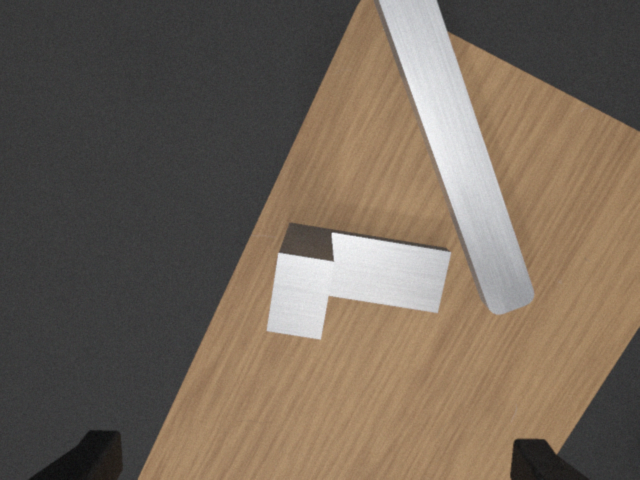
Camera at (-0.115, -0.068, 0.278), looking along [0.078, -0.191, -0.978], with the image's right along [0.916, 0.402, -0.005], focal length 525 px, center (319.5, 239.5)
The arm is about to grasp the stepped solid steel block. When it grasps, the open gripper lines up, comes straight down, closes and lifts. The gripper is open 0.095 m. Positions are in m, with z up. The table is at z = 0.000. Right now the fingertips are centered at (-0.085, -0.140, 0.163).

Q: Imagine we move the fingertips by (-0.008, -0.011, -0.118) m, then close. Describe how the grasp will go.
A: It's held firmly, and lifts cleanly.

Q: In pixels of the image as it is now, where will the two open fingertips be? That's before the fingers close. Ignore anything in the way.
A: (193, 312) and (396, 315)

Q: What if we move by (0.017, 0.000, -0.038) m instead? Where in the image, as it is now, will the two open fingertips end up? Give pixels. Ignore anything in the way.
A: (218, 398) and (517, 404)

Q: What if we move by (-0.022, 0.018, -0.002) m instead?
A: (63, 348) and (461, 356)

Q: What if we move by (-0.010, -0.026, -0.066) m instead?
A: (138, 393) and (391, 398)
